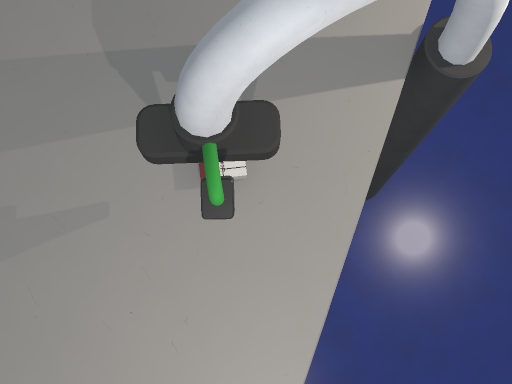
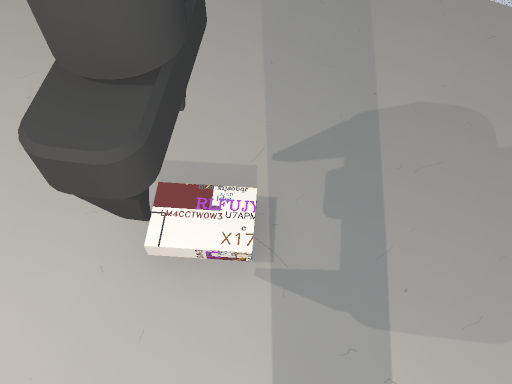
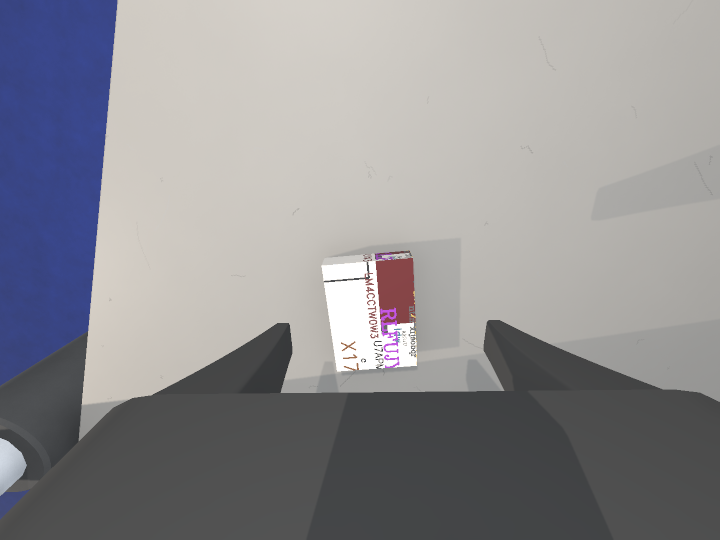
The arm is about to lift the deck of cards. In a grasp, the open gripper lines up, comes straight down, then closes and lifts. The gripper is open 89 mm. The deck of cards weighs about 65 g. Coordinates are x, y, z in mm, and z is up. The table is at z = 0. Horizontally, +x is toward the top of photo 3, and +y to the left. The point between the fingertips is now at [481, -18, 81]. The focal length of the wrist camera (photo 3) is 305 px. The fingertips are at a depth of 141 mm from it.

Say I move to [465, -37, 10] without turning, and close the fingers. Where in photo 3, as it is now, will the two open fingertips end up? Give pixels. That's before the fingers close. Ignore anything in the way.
[344, 301] and [471, 299]

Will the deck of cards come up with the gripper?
No

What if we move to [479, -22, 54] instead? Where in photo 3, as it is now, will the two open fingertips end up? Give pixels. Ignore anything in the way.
[311, 314] and [474, 311]

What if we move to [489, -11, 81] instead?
[276, 321] and [472, 319]

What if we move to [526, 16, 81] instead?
[201, 242] and [417, 238]

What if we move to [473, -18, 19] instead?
[313, 296] and [447, 294]
